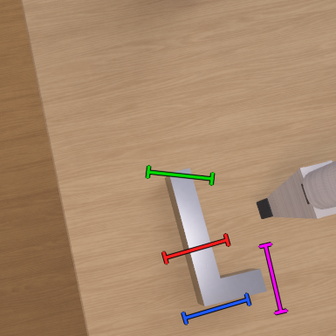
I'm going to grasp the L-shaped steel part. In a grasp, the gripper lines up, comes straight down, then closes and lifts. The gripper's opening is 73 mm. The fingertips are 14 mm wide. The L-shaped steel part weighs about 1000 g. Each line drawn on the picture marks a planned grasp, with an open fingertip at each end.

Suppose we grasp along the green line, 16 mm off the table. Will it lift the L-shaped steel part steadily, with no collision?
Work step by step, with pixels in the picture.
Open fingertips: (148, 171) and (212, 178)
Way in: clear.
The fingers overlap it by 12 mm from their tips.
Width at the pads: 27 mm
Once gripped, the pads press on it about 10° from head-on.
Weight: about 1000 g
Center of mass: (204, 247), 85 mm horizontally from the middle of where it's gripped
That's more twist than the pads can resist.
Answer: No
